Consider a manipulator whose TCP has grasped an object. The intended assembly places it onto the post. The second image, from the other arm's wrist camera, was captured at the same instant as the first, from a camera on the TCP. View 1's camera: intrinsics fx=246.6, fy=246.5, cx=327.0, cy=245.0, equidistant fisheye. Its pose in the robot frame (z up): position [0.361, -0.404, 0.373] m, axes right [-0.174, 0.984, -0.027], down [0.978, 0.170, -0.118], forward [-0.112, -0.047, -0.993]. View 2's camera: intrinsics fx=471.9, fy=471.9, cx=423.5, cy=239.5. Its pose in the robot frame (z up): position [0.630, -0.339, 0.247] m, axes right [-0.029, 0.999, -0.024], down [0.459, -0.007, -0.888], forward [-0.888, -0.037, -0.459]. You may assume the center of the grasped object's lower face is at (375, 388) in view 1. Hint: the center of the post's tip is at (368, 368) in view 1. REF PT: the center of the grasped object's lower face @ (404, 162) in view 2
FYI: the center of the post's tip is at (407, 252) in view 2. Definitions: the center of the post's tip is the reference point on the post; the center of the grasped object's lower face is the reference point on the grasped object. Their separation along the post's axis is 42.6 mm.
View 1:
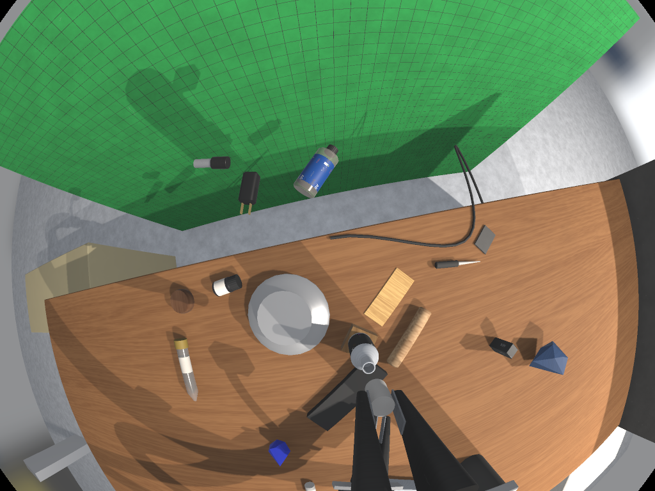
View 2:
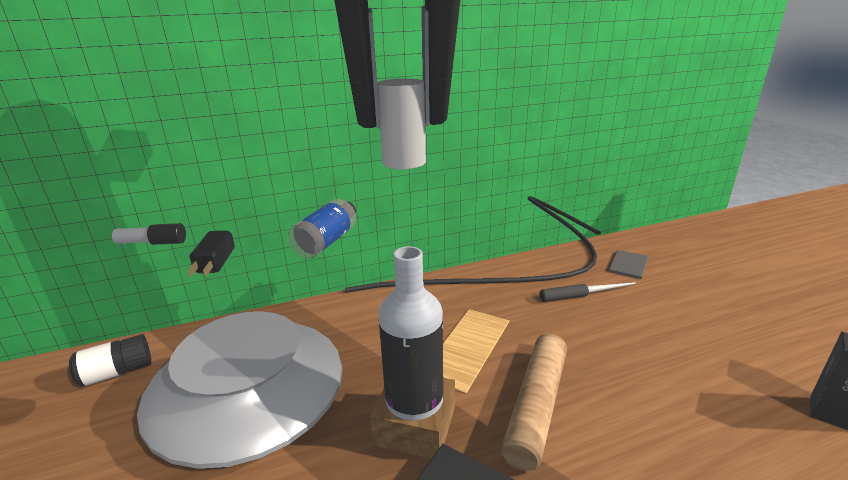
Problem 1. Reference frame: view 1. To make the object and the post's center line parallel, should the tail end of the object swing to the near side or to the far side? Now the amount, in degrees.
0 deg

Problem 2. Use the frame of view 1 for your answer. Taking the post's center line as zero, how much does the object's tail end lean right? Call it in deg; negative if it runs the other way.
0

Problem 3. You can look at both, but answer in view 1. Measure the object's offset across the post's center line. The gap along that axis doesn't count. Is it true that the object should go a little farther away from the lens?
No

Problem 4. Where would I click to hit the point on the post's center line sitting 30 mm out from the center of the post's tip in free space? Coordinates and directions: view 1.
(373, 380)

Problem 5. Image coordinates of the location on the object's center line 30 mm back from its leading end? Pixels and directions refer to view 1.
(382, 405)

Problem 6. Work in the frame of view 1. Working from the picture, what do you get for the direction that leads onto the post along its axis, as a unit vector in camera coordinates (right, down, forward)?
[0.03, 0.12, 0.99]

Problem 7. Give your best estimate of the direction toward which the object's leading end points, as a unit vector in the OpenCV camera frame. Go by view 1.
[0.03, 0.12, 0.99]

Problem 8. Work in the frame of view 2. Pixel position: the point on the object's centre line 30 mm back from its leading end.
(400, 85)

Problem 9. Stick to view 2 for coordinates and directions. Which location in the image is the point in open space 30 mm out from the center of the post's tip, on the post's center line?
(405, 190)

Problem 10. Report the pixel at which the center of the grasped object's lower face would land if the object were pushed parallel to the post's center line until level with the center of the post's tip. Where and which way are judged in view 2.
(408, 254)

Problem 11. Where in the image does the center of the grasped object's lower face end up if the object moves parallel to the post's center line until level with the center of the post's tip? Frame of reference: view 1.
(368, 369)
